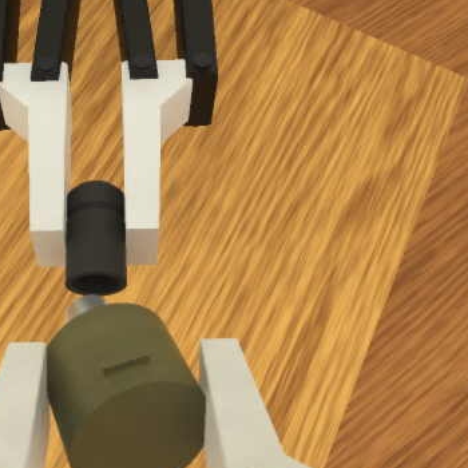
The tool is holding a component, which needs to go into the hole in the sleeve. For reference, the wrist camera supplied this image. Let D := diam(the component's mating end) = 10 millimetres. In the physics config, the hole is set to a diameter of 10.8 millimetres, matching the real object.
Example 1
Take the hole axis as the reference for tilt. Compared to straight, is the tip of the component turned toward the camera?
No

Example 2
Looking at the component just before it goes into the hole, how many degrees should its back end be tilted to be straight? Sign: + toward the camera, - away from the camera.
-29.2°

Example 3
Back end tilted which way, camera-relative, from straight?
Toward the camera.

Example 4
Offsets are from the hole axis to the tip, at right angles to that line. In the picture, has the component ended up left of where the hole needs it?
Yes

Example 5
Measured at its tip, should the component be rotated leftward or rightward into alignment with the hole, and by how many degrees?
Rightward, 16.2°
